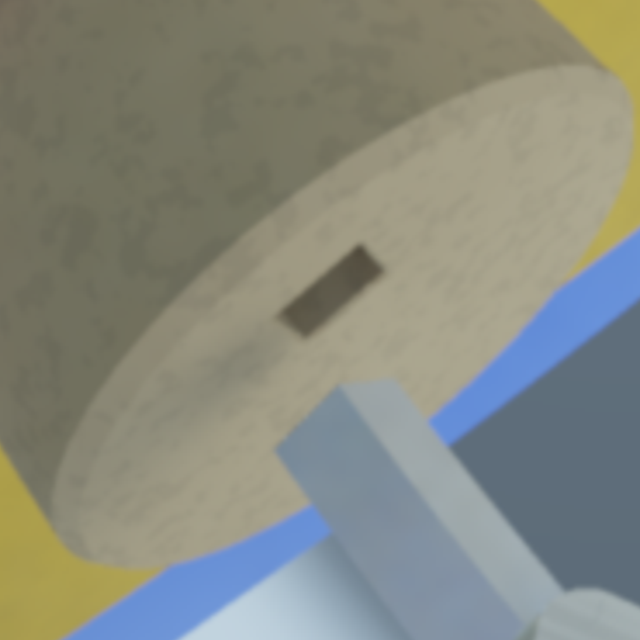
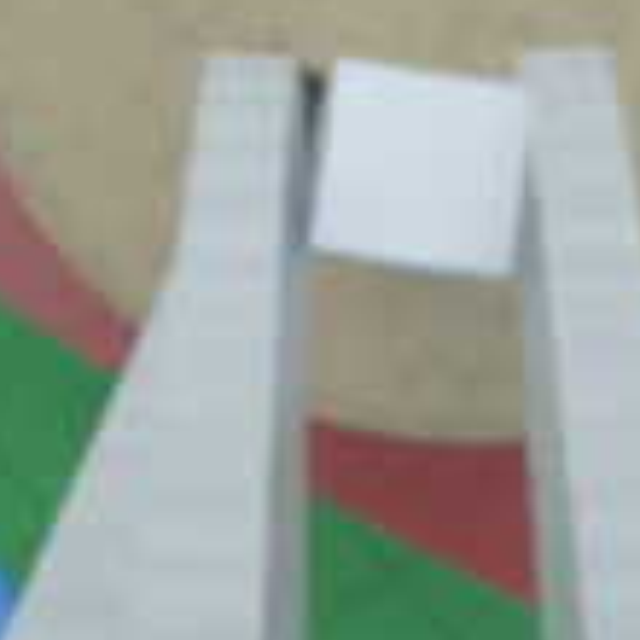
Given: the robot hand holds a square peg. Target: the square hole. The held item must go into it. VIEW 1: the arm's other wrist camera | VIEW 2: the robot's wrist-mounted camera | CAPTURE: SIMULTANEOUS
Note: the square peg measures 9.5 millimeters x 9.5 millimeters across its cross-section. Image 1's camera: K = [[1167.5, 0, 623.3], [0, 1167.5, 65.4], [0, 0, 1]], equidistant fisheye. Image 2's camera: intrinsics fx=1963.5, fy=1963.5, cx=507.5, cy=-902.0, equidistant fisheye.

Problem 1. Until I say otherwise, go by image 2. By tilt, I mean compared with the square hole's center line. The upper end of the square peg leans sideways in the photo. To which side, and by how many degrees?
Right, 3°
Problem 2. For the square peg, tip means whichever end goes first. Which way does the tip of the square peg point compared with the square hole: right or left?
Left
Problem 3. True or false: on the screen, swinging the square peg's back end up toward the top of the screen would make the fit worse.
False
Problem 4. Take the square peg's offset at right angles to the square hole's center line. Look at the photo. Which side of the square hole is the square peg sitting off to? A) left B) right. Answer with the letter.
B
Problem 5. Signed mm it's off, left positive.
-5.5 mm
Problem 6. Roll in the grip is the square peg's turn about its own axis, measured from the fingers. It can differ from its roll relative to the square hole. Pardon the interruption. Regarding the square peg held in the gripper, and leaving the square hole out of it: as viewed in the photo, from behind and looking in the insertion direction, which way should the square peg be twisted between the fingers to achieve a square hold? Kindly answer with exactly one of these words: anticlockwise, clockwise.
anticlockwise
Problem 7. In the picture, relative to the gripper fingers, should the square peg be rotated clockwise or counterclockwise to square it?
It should be rotated counterclockwise.
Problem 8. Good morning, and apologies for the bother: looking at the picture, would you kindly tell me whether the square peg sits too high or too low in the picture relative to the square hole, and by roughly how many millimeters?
Too low, by 4.1 mm
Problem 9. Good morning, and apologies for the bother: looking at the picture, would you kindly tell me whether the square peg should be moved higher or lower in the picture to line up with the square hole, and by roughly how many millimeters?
Higher, by 4.1 mm
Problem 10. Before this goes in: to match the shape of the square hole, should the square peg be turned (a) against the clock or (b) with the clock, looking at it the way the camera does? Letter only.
b
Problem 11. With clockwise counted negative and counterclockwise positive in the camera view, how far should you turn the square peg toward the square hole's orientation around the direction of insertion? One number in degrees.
-22°
